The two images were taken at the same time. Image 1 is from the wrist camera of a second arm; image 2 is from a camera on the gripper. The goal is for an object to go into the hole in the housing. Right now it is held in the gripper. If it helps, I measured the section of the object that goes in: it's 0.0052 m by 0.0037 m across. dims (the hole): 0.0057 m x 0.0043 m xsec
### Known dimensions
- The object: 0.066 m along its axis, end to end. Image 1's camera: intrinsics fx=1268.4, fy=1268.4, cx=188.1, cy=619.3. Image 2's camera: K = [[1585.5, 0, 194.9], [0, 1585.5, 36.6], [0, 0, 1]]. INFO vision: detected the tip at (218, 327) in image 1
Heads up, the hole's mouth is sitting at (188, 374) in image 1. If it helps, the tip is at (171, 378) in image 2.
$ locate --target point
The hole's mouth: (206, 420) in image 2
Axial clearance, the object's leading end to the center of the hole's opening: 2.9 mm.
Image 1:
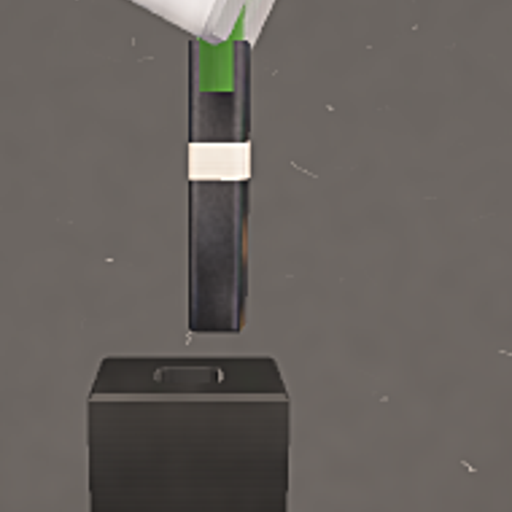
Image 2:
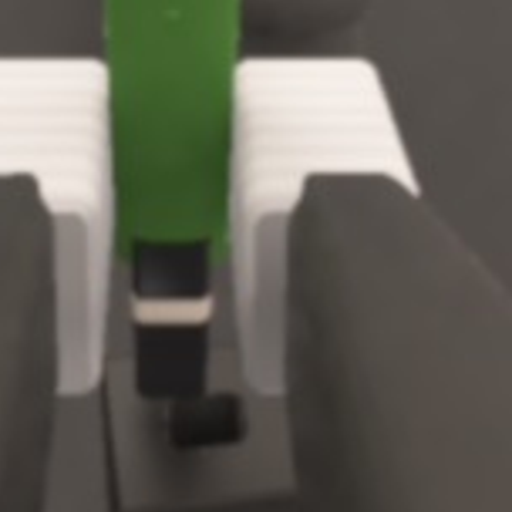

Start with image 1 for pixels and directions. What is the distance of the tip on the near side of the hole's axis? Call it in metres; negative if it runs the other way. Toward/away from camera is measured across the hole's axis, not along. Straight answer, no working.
-0.0023
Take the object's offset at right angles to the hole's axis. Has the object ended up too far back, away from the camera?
Yes
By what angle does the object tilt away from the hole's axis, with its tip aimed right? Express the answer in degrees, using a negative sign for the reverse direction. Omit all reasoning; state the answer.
0
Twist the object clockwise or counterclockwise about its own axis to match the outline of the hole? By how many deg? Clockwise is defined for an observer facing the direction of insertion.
7° counterclockwise
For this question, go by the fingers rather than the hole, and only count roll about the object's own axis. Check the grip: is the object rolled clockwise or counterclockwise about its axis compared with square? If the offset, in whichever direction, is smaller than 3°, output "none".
none
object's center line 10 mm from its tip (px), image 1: (219, 176)
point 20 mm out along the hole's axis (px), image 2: (211, 255)
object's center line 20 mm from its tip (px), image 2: (171, 205)
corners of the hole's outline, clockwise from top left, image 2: (163, 399), (240, 390), (249, 441), (170, 451)
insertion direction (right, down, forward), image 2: [-0.01, 0.70, 0.71]
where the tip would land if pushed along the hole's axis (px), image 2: (171, 399)
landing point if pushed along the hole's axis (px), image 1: (217, 368)
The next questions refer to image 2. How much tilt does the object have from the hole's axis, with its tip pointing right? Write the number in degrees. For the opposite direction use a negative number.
0
